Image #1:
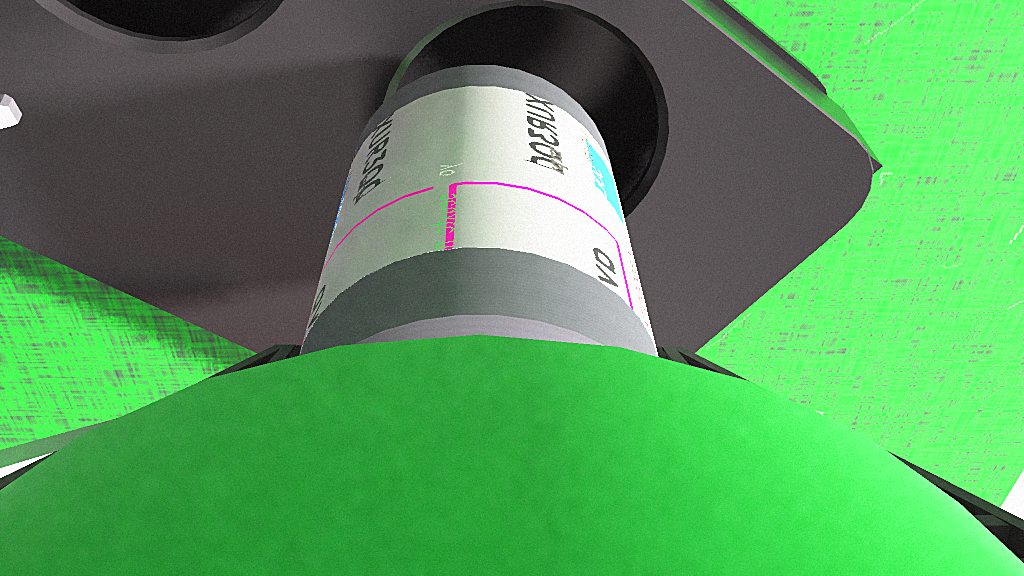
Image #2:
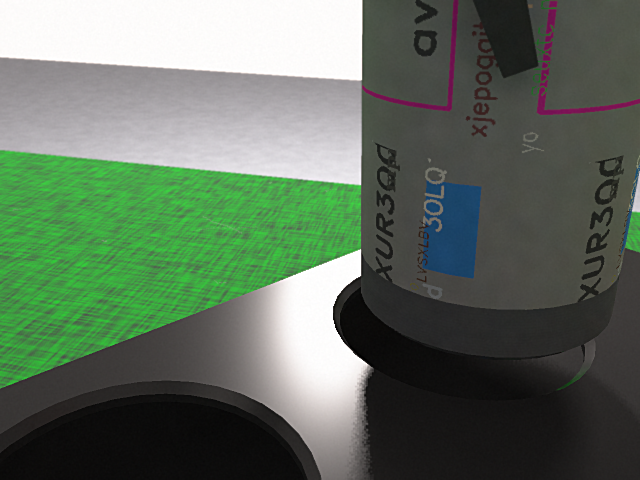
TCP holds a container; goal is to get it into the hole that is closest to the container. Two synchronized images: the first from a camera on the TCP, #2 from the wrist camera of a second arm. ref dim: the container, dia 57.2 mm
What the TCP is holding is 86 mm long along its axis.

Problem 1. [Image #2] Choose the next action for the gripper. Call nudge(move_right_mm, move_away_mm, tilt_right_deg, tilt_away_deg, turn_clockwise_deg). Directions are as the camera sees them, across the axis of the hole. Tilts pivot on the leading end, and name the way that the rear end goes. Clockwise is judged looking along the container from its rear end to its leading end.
nudge(-4.3, 9.6, 3, 0, 0)
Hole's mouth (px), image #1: (524, 141)
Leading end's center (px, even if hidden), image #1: (481, 184)
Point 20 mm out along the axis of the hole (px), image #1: (527, 188)
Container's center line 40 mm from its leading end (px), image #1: (480, 291)
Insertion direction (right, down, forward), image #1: [-0.02, -0.63, 0.78]
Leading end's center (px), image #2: (480, 295)
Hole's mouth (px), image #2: (459, 318)
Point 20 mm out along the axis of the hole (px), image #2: (468, 249)
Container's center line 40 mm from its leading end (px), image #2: (495, 131)
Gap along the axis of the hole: 12.8 mm
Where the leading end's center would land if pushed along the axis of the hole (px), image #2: (473, 340)
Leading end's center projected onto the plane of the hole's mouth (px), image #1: (482, 155)

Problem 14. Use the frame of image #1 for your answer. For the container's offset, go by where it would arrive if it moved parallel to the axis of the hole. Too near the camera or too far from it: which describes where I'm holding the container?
Too far from it.

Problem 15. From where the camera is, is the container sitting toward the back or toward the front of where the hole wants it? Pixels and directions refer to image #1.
back
